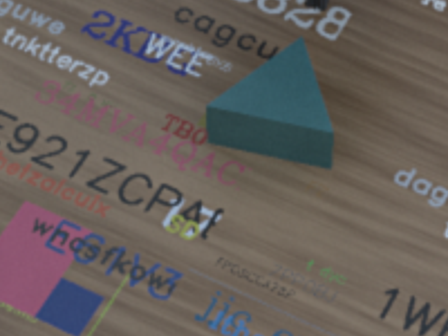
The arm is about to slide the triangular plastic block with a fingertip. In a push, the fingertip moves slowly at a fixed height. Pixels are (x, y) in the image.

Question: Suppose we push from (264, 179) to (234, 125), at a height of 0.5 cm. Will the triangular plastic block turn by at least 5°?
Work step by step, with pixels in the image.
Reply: In the image, it goes mostly up.
The center of mass is at (280, 109). Projected to the push's height, it's at (280, 122).
The push's line passes left of the center of mass.
Pushing up, left of the center of mass, turns it clockwise.
Answer: Yes
